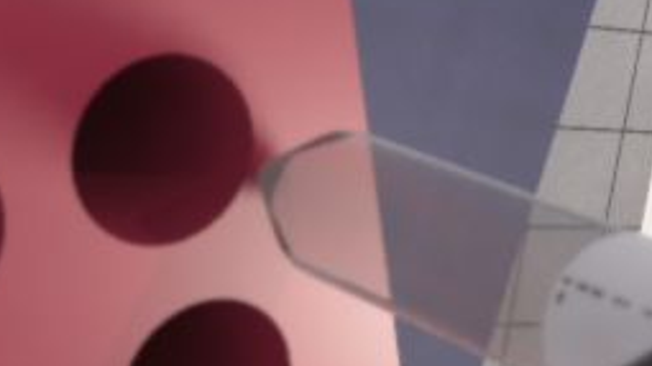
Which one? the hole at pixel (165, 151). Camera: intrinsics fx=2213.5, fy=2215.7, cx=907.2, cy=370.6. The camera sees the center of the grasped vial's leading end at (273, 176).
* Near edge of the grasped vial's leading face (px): (258, 169)
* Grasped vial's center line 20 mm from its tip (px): (437, 245)
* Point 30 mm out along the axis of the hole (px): (445, 292)
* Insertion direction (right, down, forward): [-0.73, -0.32, 0.61]
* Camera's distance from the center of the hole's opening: 15.0 cm

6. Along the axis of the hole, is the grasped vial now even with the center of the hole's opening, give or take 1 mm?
Yes
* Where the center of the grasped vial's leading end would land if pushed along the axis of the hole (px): (271, 175)

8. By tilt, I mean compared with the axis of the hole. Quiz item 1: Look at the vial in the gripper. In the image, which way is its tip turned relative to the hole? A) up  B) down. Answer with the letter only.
B

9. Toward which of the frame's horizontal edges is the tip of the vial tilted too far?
Toward the bottom edge

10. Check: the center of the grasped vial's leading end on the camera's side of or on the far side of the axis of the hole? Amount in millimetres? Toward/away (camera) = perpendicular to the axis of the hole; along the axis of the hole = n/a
8 mm to the far side

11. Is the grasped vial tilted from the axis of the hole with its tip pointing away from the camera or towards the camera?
Away

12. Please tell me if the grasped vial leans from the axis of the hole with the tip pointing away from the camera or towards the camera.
Away
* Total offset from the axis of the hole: 8 mm
